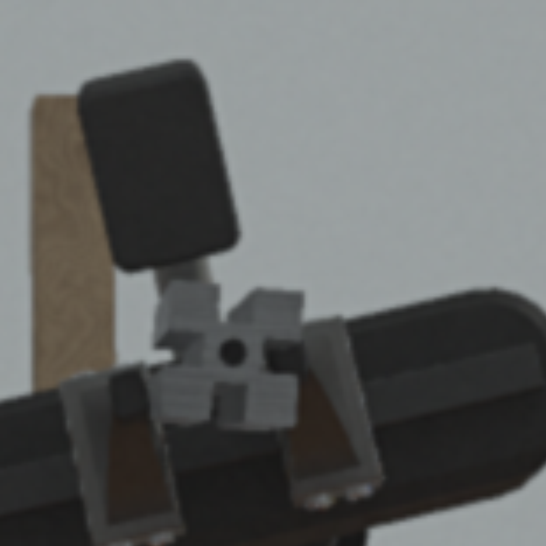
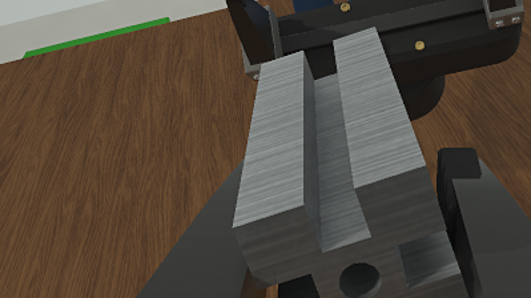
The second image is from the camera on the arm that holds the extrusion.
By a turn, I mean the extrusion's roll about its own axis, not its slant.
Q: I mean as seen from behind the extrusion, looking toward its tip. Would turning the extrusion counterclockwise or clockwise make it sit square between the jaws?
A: Clockwise
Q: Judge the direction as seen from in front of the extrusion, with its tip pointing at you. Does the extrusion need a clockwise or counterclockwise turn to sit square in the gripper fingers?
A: Counterclockwise
